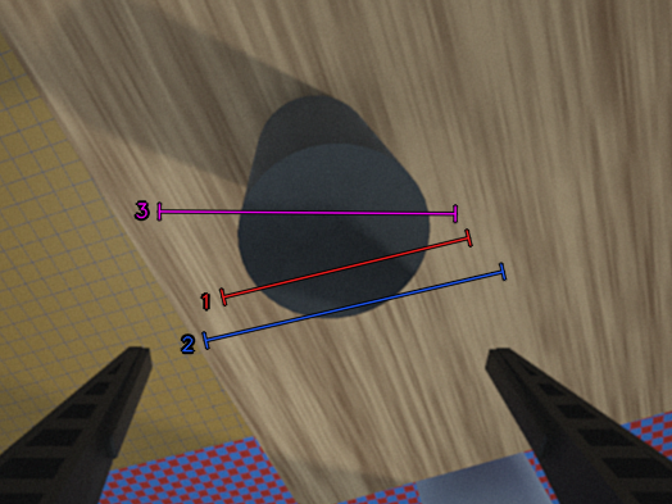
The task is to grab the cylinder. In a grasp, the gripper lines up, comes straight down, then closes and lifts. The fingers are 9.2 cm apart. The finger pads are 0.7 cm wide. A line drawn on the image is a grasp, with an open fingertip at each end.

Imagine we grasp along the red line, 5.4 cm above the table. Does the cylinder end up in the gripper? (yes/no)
no
